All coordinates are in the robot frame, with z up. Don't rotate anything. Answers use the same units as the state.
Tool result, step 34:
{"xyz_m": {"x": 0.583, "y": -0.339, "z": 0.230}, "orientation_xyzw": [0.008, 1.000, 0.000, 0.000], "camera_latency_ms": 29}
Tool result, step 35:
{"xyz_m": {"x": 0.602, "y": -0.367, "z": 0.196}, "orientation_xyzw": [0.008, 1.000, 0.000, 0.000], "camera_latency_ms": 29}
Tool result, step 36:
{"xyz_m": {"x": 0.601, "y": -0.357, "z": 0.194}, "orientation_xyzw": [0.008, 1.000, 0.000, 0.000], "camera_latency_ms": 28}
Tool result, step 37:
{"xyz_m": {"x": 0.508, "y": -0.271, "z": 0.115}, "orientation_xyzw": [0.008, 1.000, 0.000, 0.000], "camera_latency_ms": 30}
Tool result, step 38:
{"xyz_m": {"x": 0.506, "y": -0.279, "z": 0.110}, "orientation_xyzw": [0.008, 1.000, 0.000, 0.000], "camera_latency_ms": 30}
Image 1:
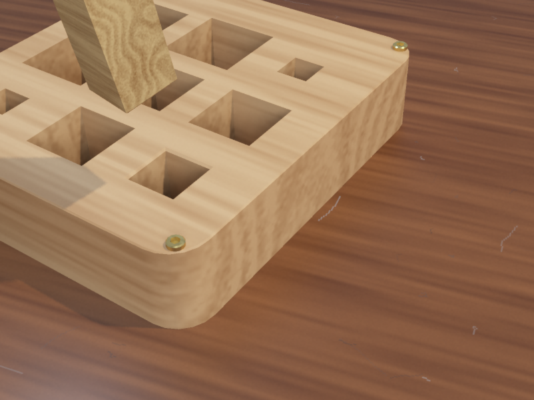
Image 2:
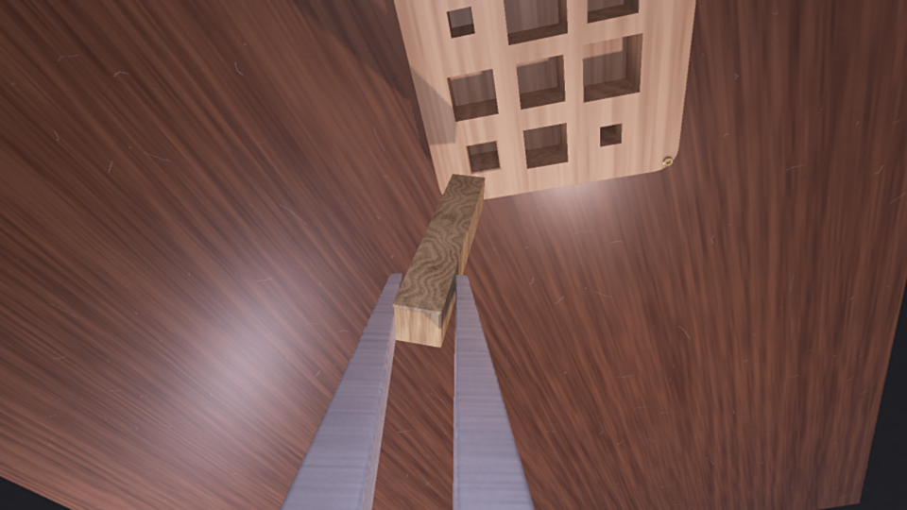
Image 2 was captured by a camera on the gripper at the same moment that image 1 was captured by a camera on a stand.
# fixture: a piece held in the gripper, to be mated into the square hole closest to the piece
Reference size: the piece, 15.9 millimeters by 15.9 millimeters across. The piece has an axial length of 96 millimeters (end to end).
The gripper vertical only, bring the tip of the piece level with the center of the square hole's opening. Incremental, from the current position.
{"x": 0.000, "y": 0.000, "z": -0.032}
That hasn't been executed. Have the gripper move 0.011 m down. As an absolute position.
{"x": 0.506, "y": -0.279, "z": 0.099}
